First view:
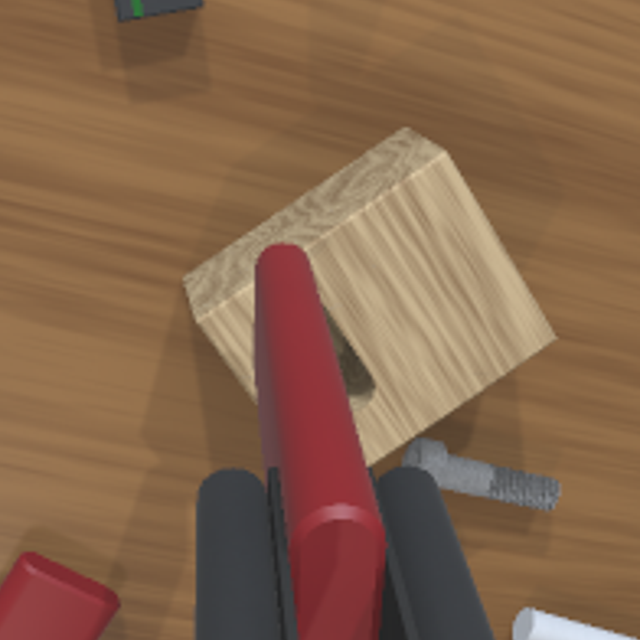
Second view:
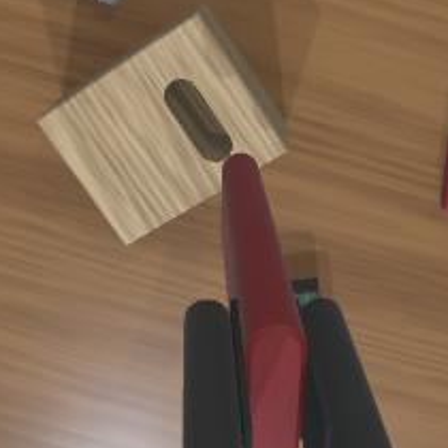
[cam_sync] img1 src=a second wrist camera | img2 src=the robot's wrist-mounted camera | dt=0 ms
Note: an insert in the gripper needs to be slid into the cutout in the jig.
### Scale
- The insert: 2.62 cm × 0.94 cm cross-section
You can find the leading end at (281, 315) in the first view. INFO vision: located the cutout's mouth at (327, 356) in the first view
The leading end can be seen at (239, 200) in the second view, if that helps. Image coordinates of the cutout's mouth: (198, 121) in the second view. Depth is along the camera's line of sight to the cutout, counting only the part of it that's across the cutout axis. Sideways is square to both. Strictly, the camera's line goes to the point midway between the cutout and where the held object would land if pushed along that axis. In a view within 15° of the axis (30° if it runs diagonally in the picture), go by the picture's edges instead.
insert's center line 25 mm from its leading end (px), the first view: (291, 372)
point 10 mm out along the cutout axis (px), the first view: (338, 375)
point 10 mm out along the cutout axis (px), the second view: (194, 131)
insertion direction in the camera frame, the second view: [0.10, -0.32, 0.94]
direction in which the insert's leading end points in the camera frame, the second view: [0.00, -0.29, 0.96]
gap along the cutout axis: 20 mm
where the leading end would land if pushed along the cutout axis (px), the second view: (242, 174)
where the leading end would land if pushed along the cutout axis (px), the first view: (263, 281)
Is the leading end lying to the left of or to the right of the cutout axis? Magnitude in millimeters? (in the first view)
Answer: 4 mm left
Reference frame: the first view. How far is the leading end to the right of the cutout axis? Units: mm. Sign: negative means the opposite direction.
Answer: -4
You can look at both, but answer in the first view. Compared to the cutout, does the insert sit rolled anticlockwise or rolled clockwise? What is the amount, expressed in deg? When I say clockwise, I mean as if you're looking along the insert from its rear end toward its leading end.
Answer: 34° clockwise
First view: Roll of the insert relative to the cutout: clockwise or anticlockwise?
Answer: clockwise
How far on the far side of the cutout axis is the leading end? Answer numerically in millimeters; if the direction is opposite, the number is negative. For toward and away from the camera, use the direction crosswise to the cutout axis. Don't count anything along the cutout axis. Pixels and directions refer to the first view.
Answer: -19
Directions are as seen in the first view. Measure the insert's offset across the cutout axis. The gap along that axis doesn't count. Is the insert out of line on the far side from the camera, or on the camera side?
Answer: On the camera side, 19 mm.
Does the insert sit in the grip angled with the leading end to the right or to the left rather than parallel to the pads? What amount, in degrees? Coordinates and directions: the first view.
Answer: 0°
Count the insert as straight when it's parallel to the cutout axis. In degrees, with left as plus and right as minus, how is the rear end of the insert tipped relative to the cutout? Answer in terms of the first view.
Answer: +6°
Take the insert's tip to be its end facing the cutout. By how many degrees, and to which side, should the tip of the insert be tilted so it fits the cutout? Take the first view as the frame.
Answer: 6° to the left
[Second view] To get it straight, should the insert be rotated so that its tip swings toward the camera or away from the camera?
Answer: Toward the camera
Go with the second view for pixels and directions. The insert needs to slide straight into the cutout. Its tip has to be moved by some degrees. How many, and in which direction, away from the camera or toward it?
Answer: 3 degrees, toward the camera.
